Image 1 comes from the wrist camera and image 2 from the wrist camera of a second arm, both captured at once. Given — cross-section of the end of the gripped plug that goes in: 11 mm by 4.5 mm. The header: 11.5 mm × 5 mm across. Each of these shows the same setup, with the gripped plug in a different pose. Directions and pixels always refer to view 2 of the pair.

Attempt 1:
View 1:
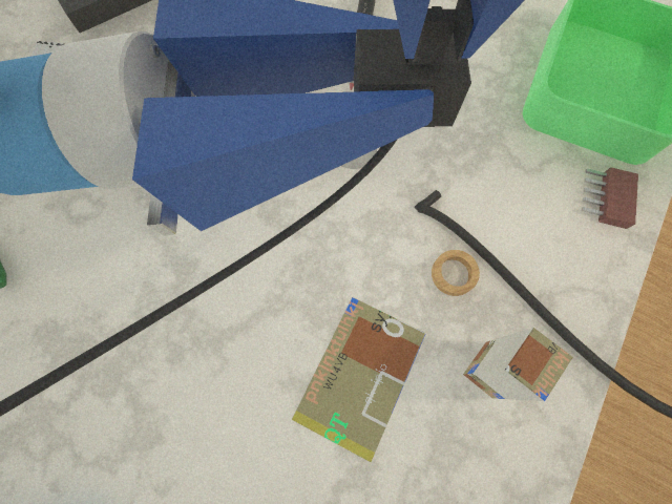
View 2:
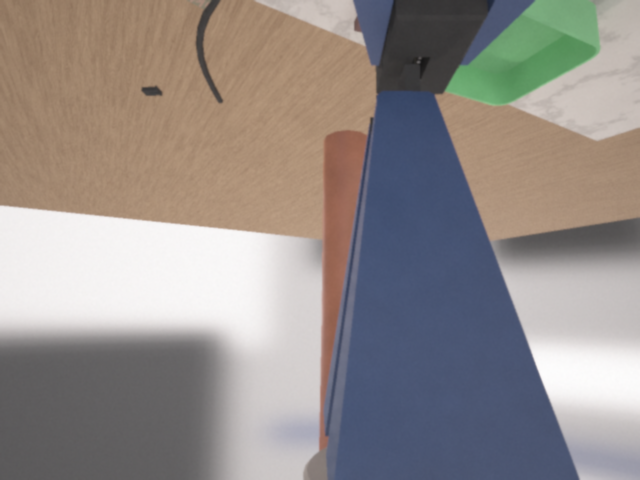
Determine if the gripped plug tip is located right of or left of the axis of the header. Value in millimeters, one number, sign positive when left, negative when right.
3.0
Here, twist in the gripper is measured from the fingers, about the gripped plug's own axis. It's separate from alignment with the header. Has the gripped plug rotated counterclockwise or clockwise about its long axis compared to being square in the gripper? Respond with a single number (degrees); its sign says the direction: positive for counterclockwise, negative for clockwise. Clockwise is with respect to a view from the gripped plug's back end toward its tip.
0
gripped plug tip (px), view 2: (408, 73)
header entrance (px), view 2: (417, 68)
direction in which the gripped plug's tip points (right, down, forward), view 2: [0.00, -0.99, 0.12]
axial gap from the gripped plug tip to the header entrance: 1.5 mm

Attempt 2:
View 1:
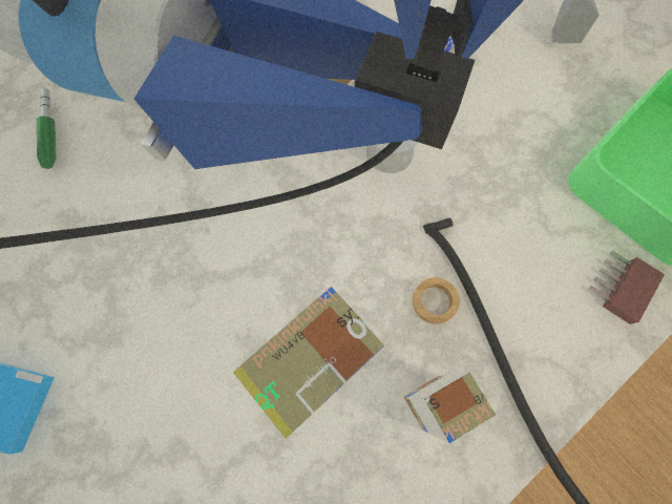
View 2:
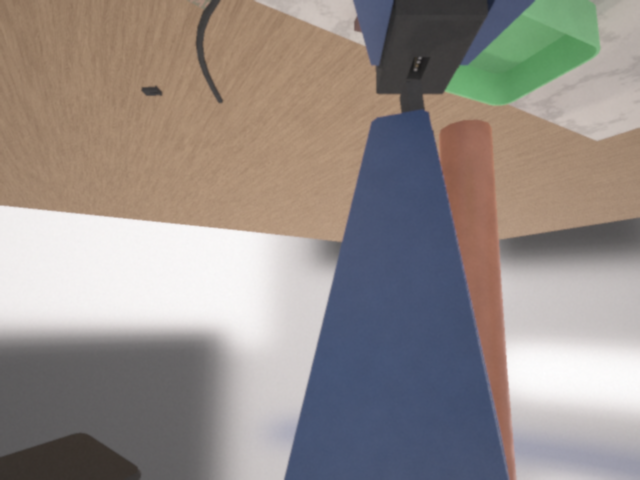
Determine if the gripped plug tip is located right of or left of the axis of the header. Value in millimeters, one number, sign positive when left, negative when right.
2.8
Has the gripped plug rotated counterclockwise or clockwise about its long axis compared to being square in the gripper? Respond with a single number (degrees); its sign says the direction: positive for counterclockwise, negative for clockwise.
-20
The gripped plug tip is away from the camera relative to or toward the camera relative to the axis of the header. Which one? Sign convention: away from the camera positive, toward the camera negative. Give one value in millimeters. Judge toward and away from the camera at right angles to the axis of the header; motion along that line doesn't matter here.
-2.1
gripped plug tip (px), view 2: (409, 88)
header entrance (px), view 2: (417, 68)
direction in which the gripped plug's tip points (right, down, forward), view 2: [-0.12, -0.99, 0.06]
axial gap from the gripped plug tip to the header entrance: 7.6 mm

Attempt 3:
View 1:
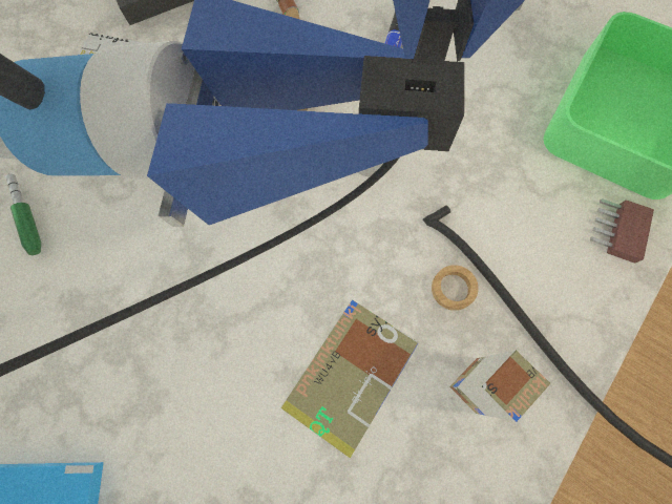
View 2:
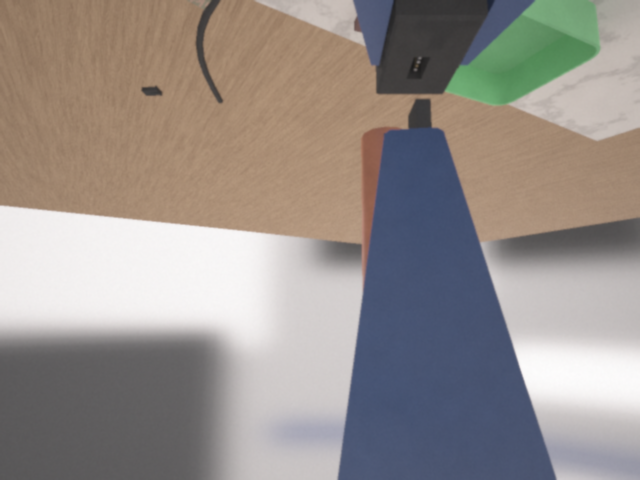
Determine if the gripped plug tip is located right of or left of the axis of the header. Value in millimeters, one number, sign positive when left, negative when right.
0.2
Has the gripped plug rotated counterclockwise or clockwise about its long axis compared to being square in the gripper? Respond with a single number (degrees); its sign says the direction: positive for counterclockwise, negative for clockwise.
-6
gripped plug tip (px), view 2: (418, 107)
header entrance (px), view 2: (417, 68)
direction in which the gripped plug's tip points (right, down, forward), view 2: [0.00, -0.99, 0.16]
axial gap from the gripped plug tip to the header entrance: 13.1 mm
